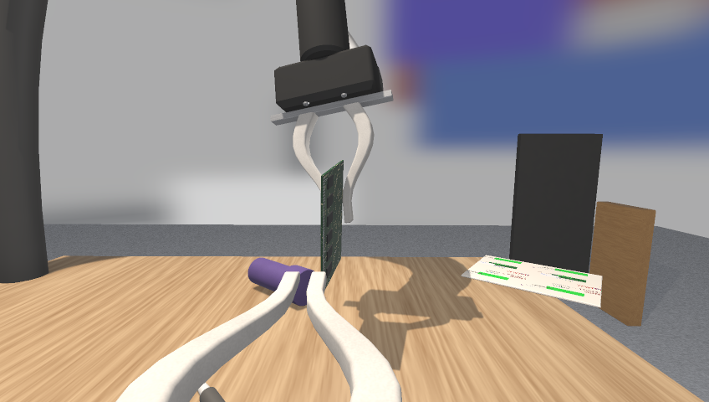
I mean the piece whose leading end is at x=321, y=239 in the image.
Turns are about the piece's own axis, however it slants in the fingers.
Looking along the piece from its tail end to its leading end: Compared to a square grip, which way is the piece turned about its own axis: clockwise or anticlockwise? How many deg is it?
anticlockwise, 14°
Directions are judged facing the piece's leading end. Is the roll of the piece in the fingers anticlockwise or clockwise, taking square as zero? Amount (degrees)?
clockwise, 14°
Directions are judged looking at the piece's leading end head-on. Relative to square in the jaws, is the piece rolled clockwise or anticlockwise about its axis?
clockwise
